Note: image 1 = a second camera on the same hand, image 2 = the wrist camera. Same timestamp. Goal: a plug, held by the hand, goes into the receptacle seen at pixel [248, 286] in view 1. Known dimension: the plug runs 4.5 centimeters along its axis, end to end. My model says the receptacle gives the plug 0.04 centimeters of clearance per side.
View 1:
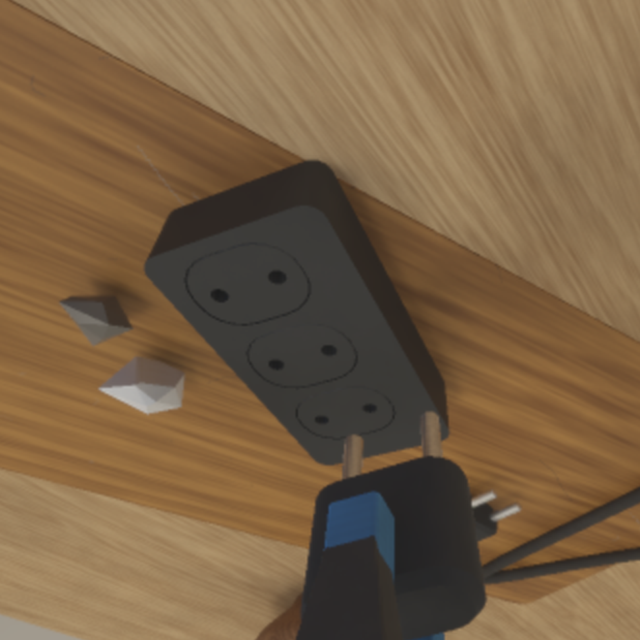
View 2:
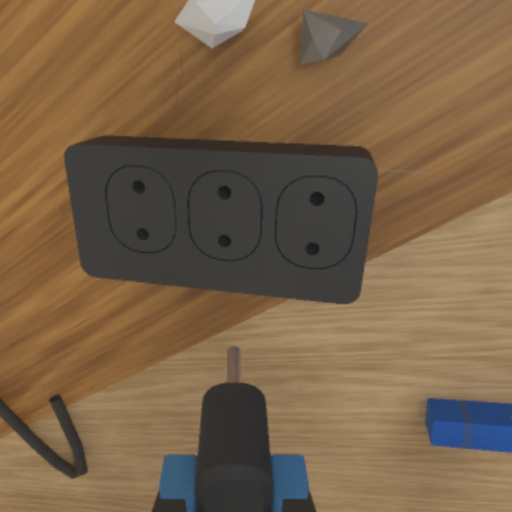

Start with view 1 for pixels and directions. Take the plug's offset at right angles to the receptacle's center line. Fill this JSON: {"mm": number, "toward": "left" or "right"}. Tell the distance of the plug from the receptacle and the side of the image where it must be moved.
{"mm": 41.0, "toward": "left"}

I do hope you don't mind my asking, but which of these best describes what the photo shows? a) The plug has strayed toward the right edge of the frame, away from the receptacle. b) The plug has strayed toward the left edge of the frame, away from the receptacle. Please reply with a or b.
a

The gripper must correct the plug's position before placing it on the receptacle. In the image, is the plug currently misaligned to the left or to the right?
To the right

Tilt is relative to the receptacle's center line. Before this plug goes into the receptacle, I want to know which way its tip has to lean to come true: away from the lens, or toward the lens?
Toward the lens

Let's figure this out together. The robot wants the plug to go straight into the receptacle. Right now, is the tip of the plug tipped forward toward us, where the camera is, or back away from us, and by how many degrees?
Back away from us, 13 degrees.

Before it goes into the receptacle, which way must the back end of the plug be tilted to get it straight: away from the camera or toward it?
The back end must be tilted 13° away from the camera.

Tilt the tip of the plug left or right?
Left
